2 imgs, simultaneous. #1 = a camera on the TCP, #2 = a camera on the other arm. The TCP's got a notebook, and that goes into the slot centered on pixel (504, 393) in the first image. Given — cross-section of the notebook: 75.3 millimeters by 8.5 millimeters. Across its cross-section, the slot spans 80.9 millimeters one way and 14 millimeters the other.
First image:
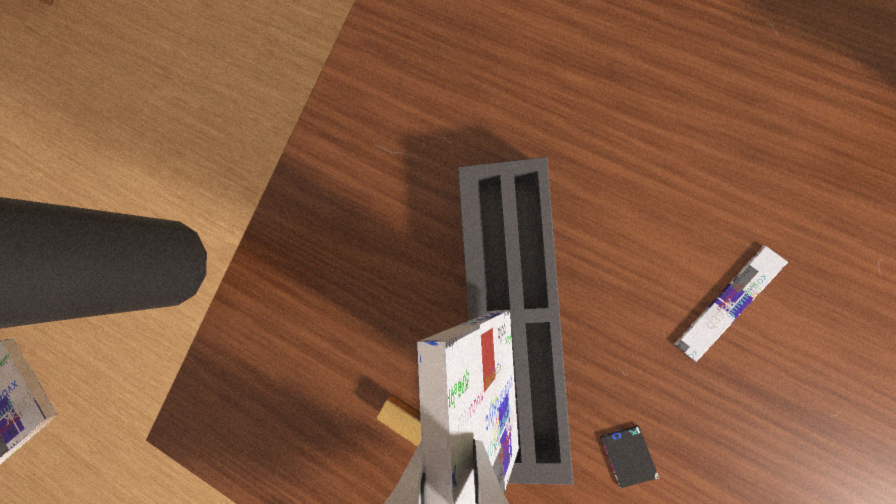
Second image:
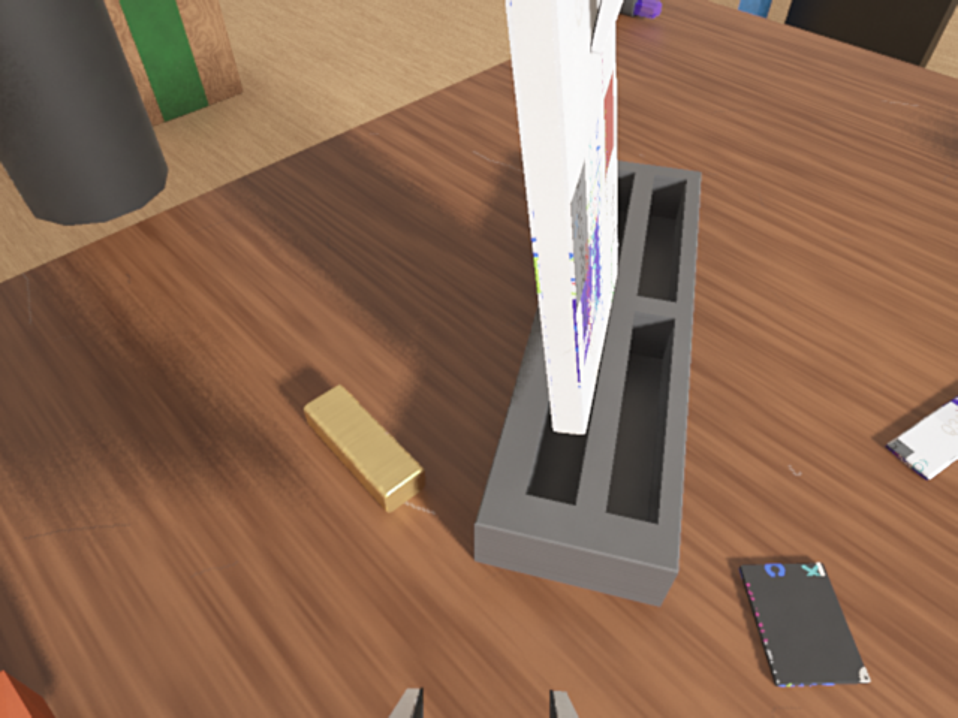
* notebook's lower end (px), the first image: x=506, y=377
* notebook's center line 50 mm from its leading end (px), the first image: x=486, y=407
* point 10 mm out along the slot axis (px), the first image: x=504, y=399
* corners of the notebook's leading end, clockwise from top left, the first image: x=494, y=310, x=509, y=310, x=518, y=448, x=503, y=446
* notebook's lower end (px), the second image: x=589, y=340
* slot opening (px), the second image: x=573, y=389
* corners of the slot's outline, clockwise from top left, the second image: x=571, y=300, x=611, y=307, x=575, y=506, x=525, y=494
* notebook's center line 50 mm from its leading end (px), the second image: x=582, y=198
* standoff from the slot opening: 10 mm
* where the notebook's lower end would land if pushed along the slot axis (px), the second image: x=585, y=362
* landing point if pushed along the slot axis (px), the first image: x=506, y=372
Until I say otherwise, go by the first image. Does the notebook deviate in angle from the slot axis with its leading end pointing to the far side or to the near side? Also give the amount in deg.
far side, 2°
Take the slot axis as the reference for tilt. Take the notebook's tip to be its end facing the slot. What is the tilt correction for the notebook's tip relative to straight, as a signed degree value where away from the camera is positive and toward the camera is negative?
-2°
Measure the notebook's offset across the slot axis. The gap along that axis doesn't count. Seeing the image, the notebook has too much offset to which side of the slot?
The right
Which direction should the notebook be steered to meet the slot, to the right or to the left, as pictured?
It should be steered to the left.
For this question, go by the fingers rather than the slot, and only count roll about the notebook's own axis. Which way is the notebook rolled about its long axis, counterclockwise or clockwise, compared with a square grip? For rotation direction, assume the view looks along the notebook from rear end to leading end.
counterclockwise
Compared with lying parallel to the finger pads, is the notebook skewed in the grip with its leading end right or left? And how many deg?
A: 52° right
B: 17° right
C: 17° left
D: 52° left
B
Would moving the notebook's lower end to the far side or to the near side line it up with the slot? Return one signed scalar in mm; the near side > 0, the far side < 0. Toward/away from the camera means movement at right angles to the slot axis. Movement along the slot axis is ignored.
-12
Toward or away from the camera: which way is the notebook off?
Toward the camera
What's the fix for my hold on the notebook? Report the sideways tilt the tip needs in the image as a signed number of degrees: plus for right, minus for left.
-10°
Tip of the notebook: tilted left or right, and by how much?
Right by 10°
